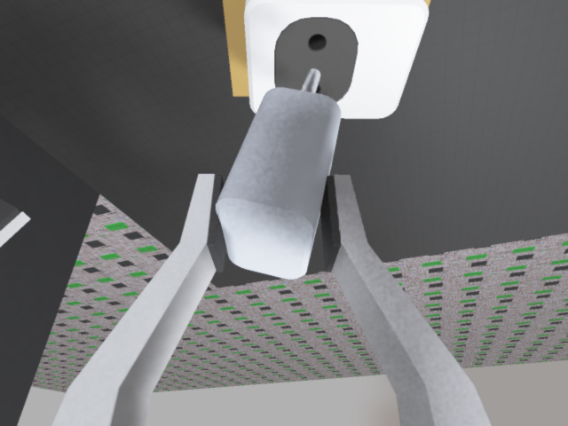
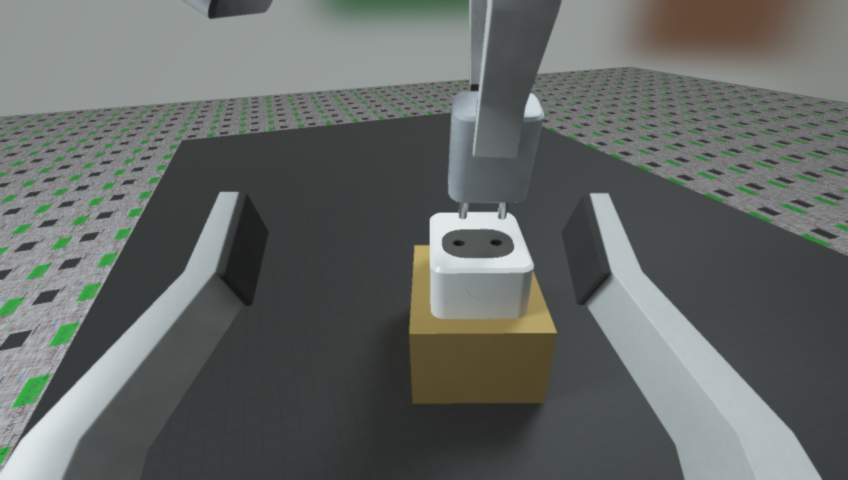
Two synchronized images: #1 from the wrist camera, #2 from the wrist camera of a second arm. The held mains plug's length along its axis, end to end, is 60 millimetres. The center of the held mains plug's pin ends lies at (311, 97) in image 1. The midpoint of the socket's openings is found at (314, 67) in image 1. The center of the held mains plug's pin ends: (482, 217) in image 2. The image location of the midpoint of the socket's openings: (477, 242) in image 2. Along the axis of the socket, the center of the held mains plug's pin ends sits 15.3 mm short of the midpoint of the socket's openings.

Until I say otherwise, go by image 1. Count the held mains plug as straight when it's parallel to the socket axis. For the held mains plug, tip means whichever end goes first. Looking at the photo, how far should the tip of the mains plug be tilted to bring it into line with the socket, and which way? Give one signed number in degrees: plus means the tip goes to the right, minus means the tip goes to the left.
-15.0°
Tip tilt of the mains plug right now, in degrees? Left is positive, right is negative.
-15.0°
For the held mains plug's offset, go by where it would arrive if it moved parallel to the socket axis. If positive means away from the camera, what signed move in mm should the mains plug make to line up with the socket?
-1 mm
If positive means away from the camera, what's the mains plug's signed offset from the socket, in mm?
+1 mm
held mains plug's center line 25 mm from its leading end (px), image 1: (294, 149)
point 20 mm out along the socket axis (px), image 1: (318, 103)
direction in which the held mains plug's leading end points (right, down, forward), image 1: [0.25, -0.80, 0.55]
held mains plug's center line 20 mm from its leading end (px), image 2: (486, 184)
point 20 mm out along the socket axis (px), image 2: (479, 207)
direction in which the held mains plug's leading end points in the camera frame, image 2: [0.00, 0.72, 0.69]
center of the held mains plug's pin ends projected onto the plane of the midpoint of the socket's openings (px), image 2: (480, 244)
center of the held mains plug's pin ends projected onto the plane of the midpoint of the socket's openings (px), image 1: (309, 71)
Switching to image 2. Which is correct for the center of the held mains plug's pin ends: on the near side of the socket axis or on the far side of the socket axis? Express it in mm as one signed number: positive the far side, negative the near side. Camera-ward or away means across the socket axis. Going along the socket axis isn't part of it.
-2
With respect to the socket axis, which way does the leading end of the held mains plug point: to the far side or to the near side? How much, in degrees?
far side, 14.7°
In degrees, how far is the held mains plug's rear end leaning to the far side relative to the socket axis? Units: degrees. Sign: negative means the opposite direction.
-14.7
